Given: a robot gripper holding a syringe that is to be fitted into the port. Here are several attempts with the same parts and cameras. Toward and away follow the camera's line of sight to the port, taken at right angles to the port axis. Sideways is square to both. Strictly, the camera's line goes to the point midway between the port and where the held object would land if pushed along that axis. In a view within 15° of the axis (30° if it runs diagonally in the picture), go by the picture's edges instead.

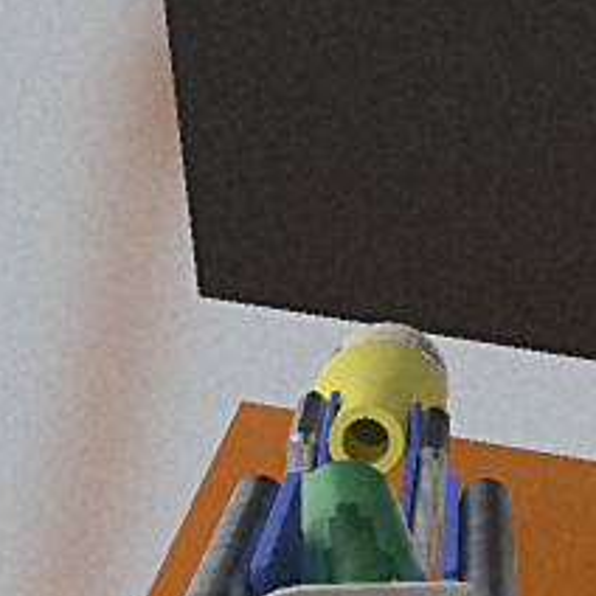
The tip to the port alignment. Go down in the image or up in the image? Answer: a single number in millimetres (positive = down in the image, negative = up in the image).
4.7
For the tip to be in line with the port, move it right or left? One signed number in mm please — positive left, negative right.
-0.4
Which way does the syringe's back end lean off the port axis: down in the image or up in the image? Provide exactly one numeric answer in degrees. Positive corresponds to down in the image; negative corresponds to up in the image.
0
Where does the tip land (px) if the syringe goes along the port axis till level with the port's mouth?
(363, 417)

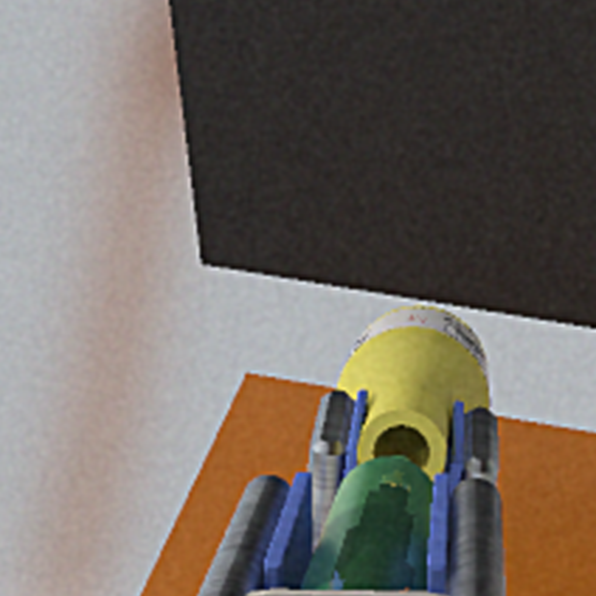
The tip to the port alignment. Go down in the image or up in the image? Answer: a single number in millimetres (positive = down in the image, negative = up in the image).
-0.6
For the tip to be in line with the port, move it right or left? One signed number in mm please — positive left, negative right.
-0.2
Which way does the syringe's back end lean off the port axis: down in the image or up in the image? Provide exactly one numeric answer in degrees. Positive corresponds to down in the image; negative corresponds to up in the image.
0
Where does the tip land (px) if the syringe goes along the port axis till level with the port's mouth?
(400, 456)

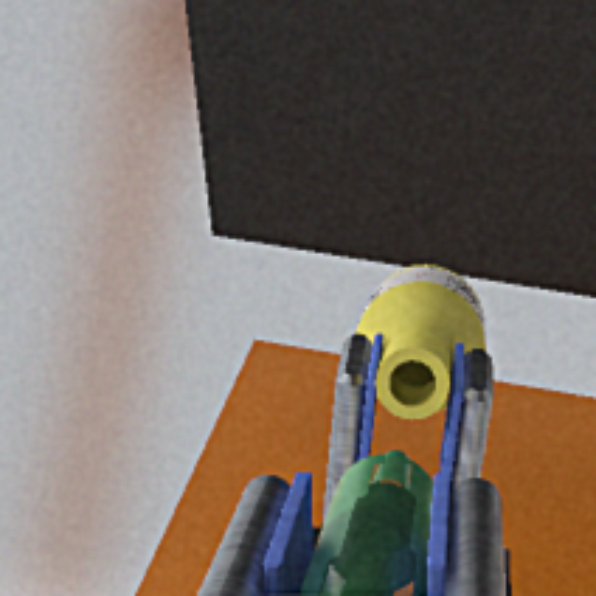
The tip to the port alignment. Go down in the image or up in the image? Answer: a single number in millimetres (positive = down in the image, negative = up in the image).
-1.0
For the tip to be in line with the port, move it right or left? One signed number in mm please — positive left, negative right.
-0.2
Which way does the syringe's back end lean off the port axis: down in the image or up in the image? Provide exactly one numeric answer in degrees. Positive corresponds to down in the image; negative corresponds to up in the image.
0
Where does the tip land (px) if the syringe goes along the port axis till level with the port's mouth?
(411, 389)

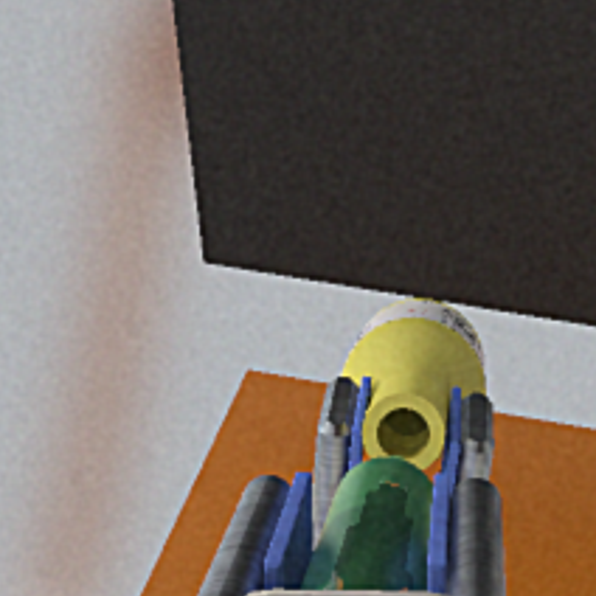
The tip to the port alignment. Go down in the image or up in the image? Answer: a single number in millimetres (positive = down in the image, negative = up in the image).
0.0
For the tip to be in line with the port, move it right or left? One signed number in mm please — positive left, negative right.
0.0
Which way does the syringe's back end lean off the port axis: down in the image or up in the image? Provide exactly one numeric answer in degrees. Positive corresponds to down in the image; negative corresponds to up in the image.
0
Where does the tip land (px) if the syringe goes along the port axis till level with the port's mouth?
(403, 434)

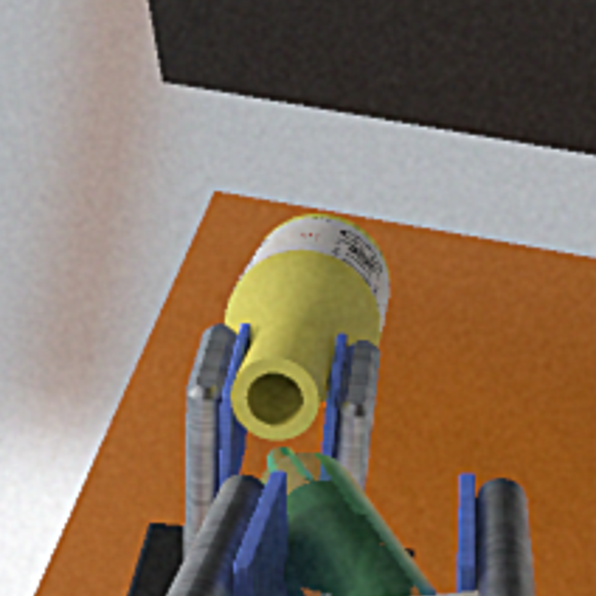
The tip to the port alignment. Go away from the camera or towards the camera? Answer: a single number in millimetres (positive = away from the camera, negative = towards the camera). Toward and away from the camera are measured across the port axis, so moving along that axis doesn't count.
-2.8
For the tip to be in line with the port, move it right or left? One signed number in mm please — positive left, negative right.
4.2
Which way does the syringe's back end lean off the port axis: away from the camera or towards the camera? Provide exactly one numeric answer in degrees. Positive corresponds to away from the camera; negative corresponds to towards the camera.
-12
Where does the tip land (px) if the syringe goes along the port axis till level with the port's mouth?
(294, 423)

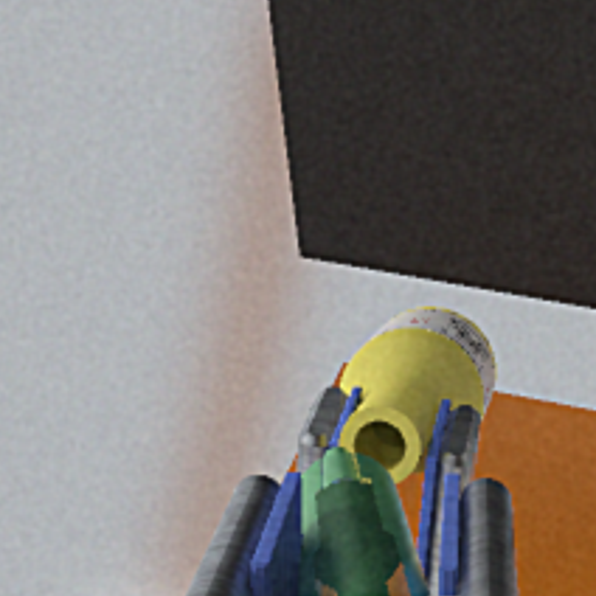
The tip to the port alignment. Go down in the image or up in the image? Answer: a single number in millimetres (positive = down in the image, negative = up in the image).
4.0
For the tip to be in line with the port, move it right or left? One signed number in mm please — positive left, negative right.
-2.0
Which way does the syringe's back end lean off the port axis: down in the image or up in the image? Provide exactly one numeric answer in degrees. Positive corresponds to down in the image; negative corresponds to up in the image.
1
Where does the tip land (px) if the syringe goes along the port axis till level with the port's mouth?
(367, 423)

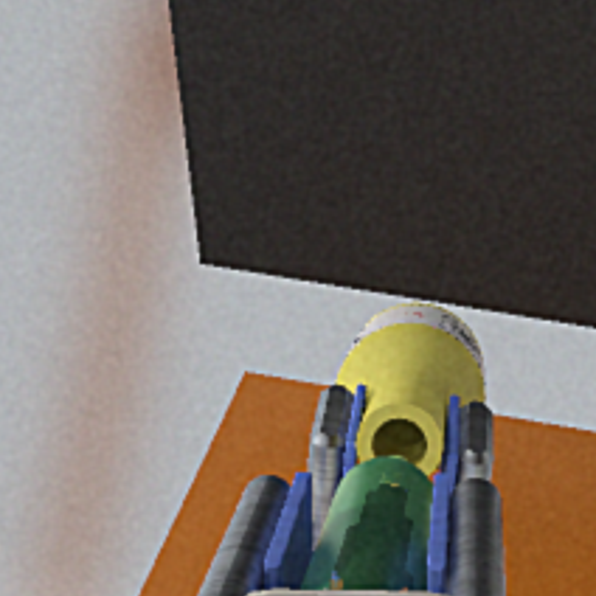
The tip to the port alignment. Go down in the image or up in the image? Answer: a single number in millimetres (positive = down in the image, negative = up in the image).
-0.4
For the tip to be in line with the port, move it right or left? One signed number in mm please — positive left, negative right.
0.2
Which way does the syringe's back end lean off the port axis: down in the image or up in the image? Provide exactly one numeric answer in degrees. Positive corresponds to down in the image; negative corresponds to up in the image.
0
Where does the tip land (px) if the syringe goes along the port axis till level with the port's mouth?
(400, 447)

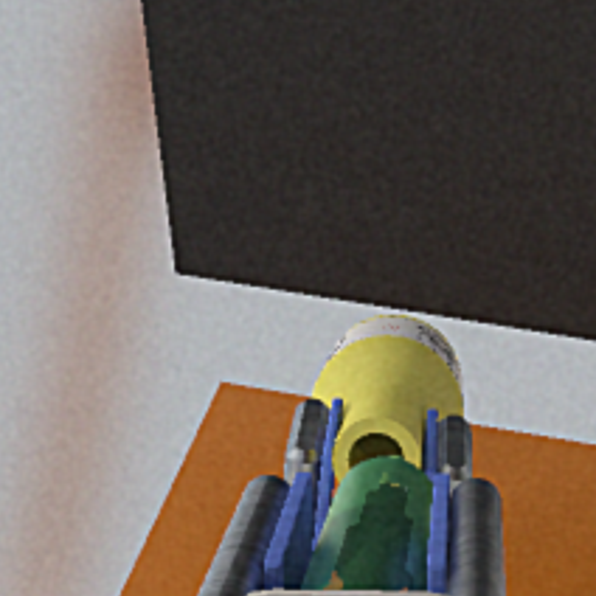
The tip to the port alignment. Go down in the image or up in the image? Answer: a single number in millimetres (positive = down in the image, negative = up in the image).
1.1
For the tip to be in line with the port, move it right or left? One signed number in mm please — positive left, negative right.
3.5
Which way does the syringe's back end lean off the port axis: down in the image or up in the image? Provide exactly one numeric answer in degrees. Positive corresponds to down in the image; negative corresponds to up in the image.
0
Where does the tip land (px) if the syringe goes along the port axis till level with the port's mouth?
(397, 453)
